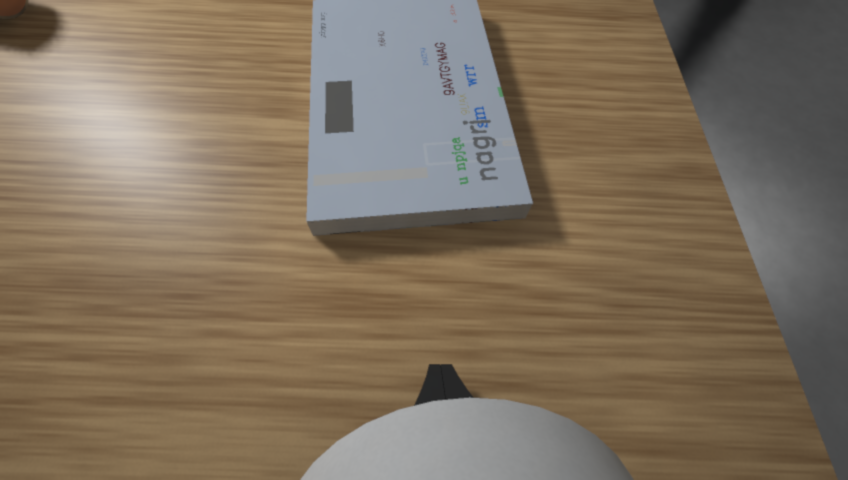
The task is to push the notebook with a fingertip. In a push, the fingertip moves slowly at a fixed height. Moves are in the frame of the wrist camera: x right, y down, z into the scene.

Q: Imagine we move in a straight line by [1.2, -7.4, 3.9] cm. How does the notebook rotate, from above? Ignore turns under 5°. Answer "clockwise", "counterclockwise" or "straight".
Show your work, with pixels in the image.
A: The push goes from [440, 369] to [463, 174].
In the image, it goes mostly up.
The center of mass is at [406, 96].
The push's line passes right of the center of mass.
Pushing up, right of the center of mass, turns it counterclockwise.
Answer: counterclockwise

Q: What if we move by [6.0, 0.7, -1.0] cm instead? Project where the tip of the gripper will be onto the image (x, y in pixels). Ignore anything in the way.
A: [629, 400]
